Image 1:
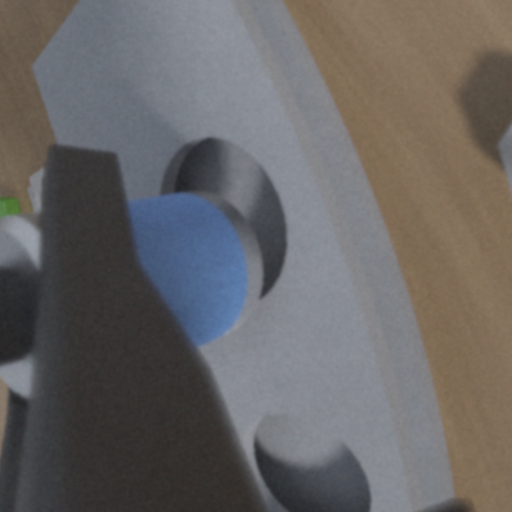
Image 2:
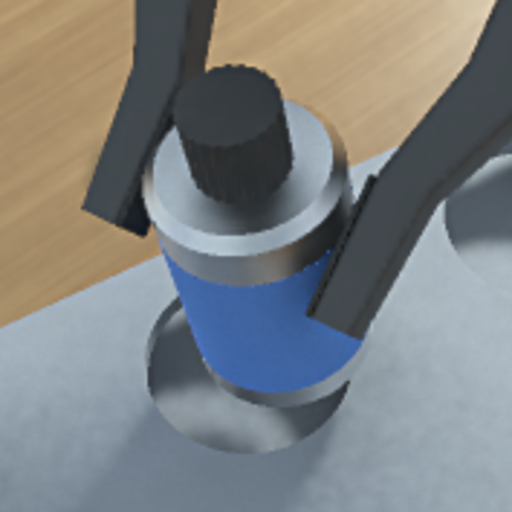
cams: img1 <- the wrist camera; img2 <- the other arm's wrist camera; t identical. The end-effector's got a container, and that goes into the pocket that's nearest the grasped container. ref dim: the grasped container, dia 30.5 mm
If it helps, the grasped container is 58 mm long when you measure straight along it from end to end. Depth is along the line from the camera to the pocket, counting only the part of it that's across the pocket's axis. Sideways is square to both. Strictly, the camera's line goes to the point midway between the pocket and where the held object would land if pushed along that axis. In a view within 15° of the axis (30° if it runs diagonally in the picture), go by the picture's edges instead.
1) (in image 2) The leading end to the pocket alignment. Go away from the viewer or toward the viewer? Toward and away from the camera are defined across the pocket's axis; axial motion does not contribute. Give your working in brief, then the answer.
Image 2: leading end at [287, 338], pocket at [249, 358]
Image 1: leading end at [207, 262], pocket at [216, 224]
Let g be the gap along the axis, d the offset away from image 2's camera, and s the offset to the right in image 2
s ≈ 7.1 mm
In image 2 it looks 3.0 mm out along the axis: 0.48 g + 0.87 d - 0.03 s = 3.0
In image 1 it looks 4.4 mm out along the axis: 0.73 g - 0.63 d + 0.28 s = 4.4
Solving: g = 4.4 mm, d = 1.3 mm
So: Toward

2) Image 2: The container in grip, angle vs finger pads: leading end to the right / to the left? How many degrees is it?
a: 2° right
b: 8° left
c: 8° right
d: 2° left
c

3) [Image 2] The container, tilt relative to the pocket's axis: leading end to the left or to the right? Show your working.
Leading end at [287, 338]
50 mm back along its center line: [237, 145]
If it were straight, that would be at [282, 161]
The difference has a component of 43.7 px to the left
At about 7.04 px/mm, that's 43.7 / 7.04 = 6.2 mm
Its rear end leans asin(6.2 / 50) = 7° that way, so its leading end points to the right
So: Right

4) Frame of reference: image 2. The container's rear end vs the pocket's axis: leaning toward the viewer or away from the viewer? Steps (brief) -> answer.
If it were straight, the container would be seen about 30° from end-on
It's seen about 34° from end-on
Its rear end leans 34 - 30 = 4° away from the viewer, so its leading end points toward the viewer
So: Away

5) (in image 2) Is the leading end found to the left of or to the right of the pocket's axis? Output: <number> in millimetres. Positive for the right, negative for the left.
7.1

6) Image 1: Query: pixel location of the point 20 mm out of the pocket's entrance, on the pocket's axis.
[143, 250]

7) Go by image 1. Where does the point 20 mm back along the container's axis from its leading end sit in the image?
[136, 283]

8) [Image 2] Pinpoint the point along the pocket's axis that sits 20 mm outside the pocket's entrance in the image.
[244, 299]

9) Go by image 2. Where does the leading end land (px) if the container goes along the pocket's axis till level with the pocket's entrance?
[288, 350]

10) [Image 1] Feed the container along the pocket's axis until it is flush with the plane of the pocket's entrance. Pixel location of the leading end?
[221, 256]
